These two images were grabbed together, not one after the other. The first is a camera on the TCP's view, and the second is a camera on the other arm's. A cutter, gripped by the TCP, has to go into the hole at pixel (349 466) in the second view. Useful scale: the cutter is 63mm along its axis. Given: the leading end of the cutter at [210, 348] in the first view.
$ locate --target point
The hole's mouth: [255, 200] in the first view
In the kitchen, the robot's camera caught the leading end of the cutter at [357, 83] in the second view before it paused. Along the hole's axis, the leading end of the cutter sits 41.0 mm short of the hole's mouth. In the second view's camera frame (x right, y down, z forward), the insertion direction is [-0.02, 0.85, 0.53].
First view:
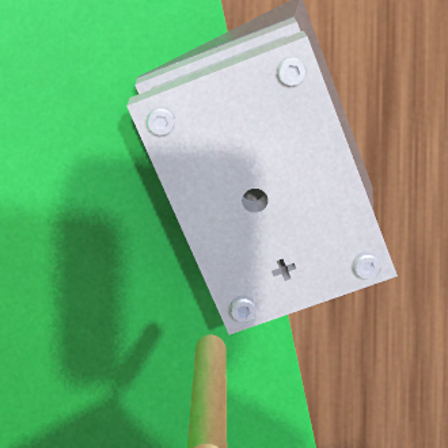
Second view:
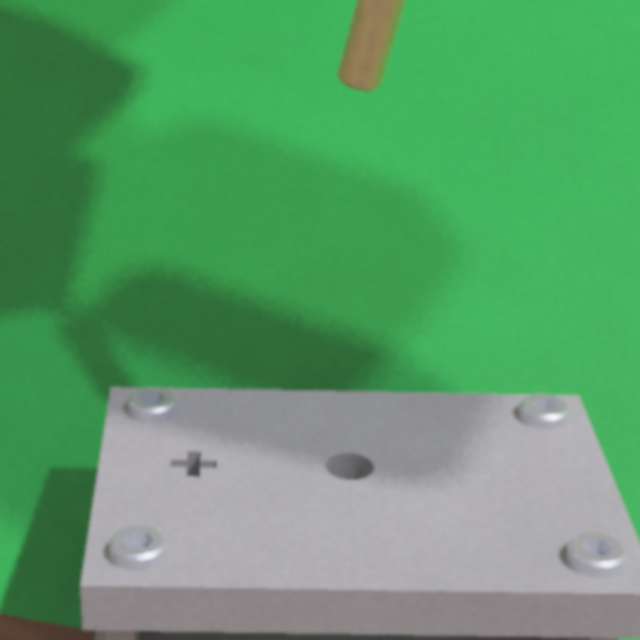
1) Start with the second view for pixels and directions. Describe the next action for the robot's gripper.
Tilt the cutter's rear end 12° left, pivoting on its leading end. Shift the cutter 2 mm right and 11 mm towards the camera. Then slide it straight in.
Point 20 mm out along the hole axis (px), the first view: [262, 249]
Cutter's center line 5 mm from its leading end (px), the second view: [370, 38]
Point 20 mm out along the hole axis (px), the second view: [361, 309]
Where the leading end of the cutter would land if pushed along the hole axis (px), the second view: [335, 417]
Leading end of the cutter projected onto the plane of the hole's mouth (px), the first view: [209, 221]
